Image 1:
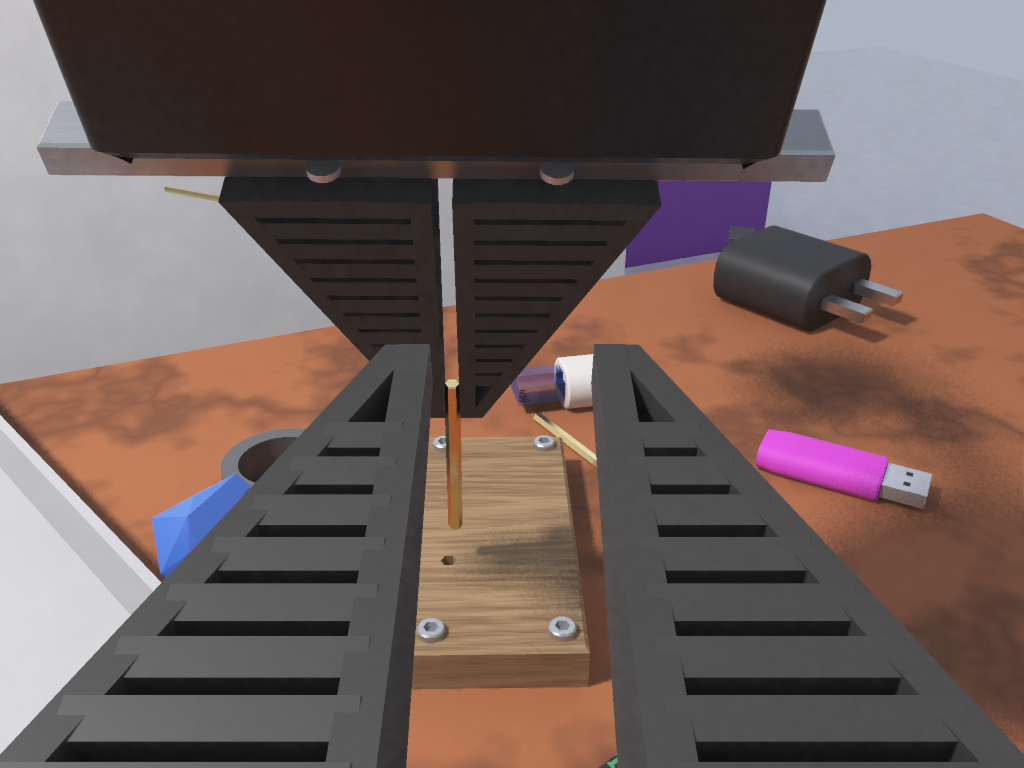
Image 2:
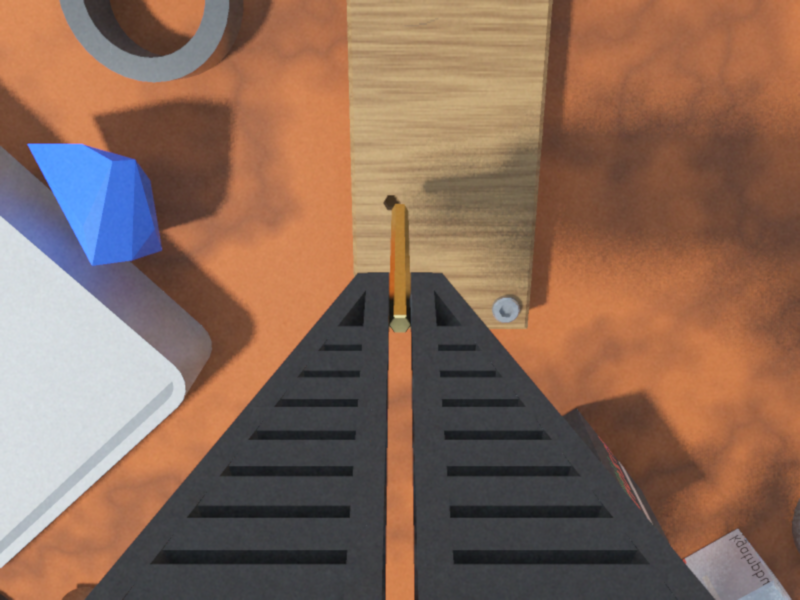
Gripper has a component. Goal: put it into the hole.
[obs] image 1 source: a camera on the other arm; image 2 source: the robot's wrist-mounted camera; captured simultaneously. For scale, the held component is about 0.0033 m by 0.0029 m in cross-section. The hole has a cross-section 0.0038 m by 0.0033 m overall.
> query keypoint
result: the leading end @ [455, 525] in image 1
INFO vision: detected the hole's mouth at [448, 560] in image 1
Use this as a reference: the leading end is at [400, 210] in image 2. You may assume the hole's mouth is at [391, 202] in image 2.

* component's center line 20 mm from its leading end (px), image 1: [453, 461]
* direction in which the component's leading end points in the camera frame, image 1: [-0.02, 0.78, 0.62]
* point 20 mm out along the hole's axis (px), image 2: [389, 227]
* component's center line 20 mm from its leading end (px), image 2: [400, 255]
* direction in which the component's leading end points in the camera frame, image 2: [0.00, -0.50, 0.86]
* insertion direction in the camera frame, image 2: [0.01, -0.36, 0.93]
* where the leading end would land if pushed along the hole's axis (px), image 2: [400, 199]
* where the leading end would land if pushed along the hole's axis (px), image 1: [456, 558]
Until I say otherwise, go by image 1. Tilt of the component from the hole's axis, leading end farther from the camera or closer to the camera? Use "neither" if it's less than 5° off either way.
farther
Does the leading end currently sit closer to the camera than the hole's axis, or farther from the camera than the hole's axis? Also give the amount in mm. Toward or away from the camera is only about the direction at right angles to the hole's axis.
0.7 mm farther
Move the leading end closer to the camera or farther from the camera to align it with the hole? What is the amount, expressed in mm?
0.7 mm closer
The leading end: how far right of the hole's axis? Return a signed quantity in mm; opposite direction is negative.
1.8
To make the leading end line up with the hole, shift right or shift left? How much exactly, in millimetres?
1.8 mm left
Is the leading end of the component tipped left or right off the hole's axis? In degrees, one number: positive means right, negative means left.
0
